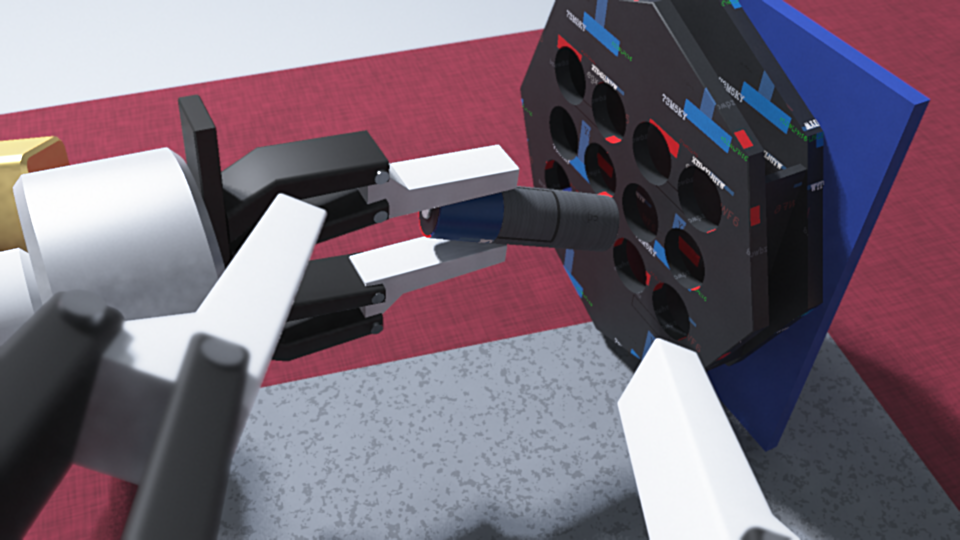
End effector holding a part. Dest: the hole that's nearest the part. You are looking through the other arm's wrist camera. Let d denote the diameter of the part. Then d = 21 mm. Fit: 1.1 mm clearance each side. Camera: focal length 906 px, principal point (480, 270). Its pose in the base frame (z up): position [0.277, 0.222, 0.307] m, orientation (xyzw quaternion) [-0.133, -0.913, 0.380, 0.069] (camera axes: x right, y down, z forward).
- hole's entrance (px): (639, 212)
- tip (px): (604, 223)
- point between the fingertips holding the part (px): (501, 205)
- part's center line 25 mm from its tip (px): (545, 218)
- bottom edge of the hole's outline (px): (649, 242)
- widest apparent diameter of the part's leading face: 56 px
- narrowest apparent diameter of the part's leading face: 30 px
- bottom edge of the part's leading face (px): (605, 251)
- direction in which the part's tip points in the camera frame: [0.91, 0.06, 0.42]
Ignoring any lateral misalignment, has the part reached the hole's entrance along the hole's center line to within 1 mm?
no
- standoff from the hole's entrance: 14 mm
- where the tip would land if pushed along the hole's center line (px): (635, 212)
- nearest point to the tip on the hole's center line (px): (608, 223)
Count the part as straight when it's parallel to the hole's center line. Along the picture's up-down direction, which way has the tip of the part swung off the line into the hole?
Downward
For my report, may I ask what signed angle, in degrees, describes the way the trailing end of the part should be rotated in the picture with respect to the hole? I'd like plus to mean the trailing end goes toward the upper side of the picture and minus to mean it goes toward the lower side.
-20°
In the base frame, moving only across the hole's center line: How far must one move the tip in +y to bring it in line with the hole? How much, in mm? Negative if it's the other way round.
2
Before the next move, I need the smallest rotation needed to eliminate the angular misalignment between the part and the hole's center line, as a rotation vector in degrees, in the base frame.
[-3, 18, 11]
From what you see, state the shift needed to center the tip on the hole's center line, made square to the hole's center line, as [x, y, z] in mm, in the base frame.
[-0.4, 2.1, 1.7]
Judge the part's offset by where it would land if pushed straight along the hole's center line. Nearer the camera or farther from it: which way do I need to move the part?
Nearer the camera.
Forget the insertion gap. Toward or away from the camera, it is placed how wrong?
Too far away from the camera
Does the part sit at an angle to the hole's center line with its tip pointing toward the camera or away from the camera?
away
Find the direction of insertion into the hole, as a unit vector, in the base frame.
[-0.98, -0.17, 0.00]
